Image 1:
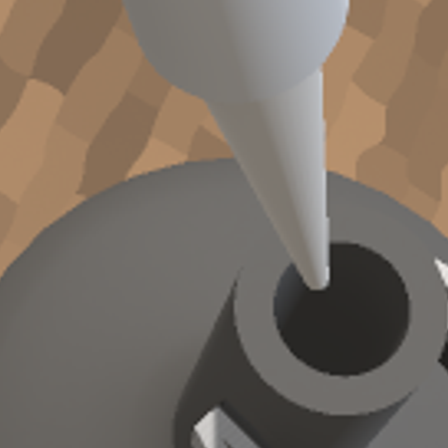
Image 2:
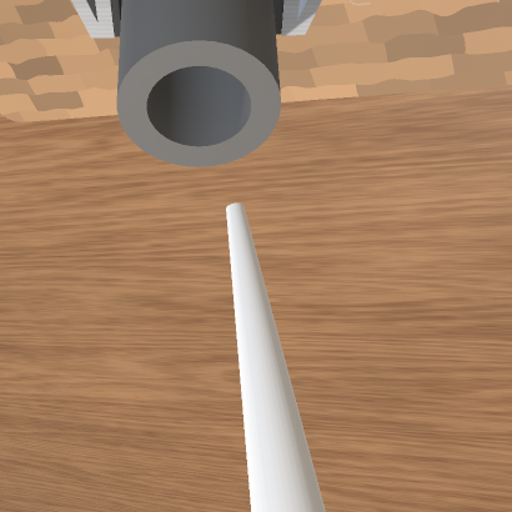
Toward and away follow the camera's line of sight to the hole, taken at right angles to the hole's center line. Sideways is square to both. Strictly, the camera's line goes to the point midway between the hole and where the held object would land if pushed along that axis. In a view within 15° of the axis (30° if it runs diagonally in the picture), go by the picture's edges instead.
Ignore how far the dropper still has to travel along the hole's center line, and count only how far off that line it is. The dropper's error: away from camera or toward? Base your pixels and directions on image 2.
Away from the camera.
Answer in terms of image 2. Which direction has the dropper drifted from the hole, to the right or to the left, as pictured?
It has drifted to the right.
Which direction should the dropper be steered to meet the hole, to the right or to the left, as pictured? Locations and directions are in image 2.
It should be steered to the left.
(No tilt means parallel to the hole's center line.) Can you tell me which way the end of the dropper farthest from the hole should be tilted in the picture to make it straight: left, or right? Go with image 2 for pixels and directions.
Left
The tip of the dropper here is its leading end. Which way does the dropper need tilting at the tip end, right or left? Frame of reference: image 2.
Right
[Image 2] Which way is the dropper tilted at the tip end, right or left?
Left
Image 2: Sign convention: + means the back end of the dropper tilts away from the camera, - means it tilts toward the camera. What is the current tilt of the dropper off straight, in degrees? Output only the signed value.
+13
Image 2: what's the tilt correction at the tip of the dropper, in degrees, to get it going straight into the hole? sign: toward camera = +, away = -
-13°
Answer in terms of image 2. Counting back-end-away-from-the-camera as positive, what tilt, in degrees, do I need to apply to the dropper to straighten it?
-13 degrees
